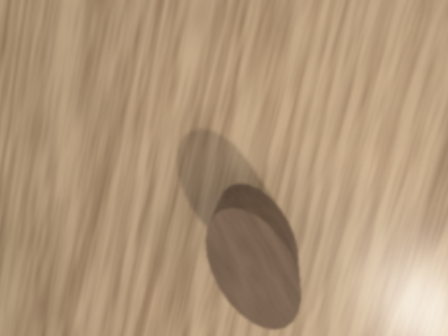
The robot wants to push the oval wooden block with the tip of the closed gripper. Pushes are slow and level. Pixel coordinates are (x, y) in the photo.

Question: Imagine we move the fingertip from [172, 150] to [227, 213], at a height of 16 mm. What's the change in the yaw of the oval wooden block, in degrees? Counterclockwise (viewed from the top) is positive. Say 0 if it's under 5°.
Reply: 0
